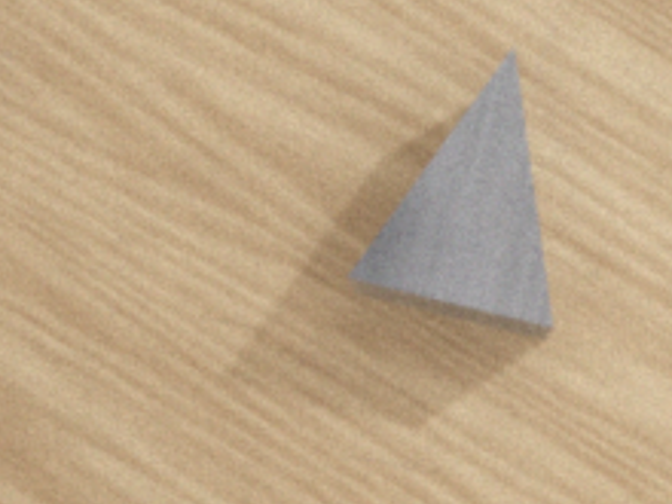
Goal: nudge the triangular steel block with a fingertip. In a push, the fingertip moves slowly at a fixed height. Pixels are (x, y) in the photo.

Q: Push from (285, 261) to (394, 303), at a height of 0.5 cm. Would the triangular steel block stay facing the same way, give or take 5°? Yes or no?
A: No

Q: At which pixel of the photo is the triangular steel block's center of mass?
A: (470, 226)
